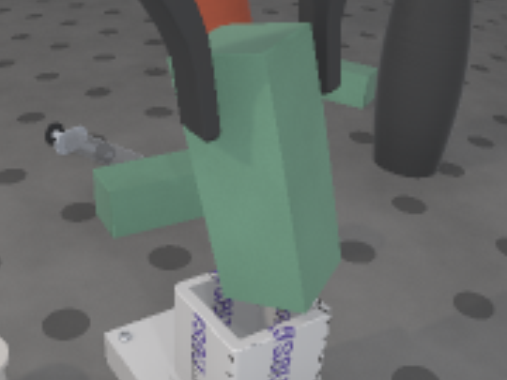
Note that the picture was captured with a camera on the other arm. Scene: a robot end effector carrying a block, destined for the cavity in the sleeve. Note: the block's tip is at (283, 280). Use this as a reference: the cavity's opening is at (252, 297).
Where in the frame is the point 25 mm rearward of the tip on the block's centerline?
(270, 201)
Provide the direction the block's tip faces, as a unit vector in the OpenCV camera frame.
[0.18, 0.79, 0.59]
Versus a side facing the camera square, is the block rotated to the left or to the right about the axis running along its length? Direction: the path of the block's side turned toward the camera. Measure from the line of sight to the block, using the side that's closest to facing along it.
Left
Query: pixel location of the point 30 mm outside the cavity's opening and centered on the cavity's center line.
(259, 204)
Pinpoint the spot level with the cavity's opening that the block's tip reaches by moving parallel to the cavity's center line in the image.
(281, 297)
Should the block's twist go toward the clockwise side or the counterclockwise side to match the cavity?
clockwise
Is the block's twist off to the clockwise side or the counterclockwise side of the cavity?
counterclockwise
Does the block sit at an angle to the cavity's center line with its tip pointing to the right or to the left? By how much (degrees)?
13° right
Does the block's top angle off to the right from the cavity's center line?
No
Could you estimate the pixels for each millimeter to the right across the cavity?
3.6
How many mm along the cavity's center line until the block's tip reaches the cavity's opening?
6.0 mm
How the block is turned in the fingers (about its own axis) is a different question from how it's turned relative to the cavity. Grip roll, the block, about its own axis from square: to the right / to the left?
Right
